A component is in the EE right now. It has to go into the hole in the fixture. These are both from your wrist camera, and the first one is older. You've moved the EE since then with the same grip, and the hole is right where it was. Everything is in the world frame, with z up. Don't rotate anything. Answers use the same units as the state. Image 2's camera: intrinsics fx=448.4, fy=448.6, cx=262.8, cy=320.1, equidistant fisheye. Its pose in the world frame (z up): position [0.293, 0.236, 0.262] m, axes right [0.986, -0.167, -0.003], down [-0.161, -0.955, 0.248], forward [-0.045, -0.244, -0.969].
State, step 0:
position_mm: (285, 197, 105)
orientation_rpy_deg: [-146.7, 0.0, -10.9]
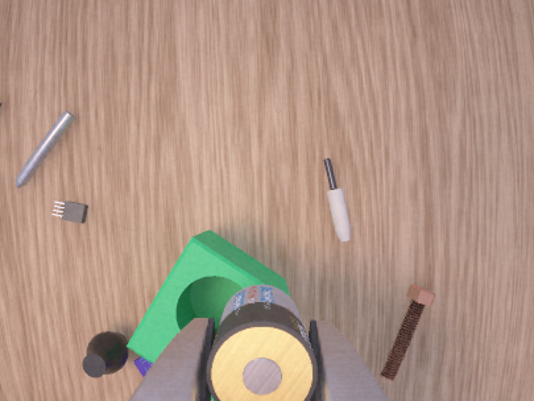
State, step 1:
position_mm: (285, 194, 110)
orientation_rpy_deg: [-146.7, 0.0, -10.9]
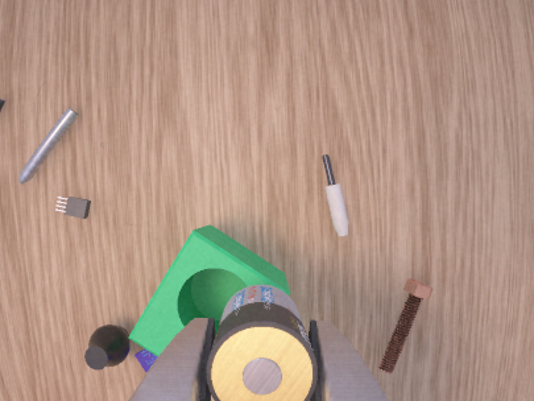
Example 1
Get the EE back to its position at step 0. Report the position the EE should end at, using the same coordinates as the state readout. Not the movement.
(285, 197, 105)
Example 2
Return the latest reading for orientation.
[-146.7, 0.0, -10.9]
